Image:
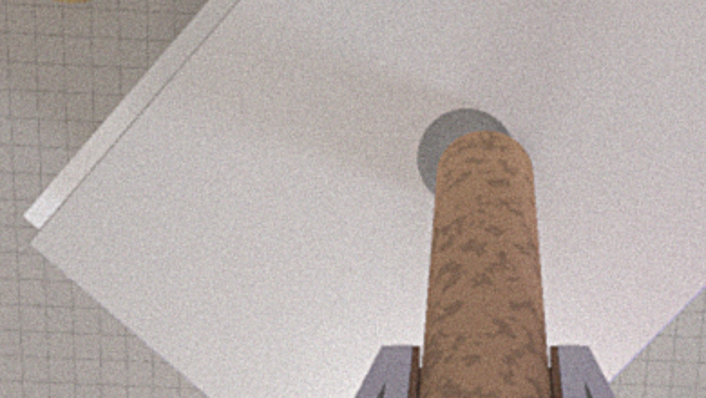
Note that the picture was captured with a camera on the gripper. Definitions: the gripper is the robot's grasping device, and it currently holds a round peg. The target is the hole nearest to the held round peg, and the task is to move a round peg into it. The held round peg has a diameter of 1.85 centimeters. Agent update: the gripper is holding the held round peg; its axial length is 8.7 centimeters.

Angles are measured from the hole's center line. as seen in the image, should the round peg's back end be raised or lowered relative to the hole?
it should be raised.
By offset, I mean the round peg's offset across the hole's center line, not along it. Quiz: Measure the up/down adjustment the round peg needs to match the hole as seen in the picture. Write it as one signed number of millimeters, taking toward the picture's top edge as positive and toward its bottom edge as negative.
+2.0 mm
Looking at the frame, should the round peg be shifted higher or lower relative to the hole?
Higher
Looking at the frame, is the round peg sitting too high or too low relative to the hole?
Too low
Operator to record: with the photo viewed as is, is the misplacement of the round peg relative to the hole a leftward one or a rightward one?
Rightward
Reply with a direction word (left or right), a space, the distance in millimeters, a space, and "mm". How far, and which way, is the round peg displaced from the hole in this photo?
right 3.6 mm
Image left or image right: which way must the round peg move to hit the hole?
Image left
